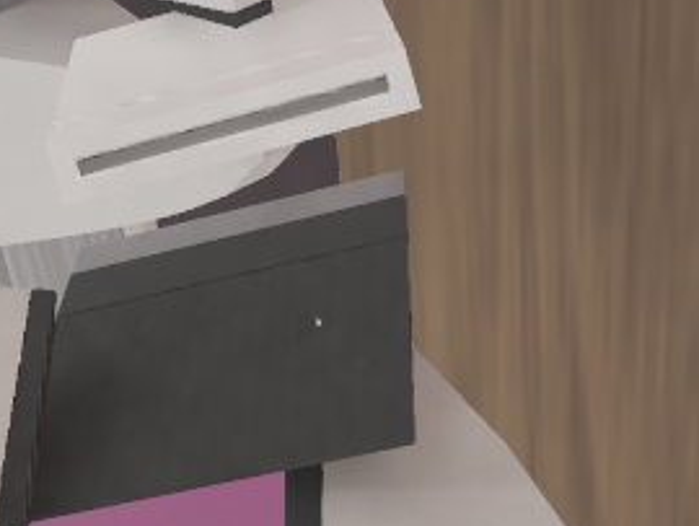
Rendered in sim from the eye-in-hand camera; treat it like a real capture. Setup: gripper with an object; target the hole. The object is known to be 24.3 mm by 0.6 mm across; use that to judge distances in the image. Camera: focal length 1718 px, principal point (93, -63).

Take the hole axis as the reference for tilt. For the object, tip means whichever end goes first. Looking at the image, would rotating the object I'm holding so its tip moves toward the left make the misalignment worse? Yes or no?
No
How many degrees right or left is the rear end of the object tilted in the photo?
6° left.
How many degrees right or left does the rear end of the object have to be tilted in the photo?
6° right.
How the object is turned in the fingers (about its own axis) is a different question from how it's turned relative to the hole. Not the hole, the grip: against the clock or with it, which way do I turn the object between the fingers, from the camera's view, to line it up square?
with
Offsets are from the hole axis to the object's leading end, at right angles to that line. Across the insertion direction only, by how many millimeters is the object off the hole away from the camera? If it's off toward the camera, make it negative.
+3.1 mm
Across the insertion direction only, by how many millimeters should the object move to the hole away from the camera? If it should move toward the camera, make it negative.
-3.1 mm
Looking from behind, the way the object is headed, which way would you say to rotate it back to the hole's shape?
Clockwise.
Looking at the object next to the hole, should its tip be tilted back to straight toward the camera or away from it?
Its tip should be tilted back away from the camera.
